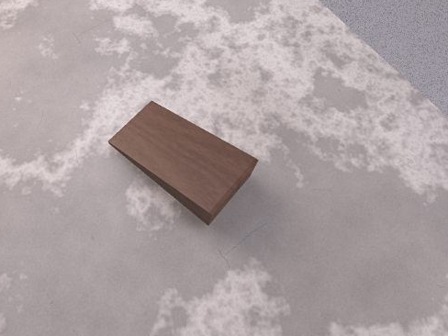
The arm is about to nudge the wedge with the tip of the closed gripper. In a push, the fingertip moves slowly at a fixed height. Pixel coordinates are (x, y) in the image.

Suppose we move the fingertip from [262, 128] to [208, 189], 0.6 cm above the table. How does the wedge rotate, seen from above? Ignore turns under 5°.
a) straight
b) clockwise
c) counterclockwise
b
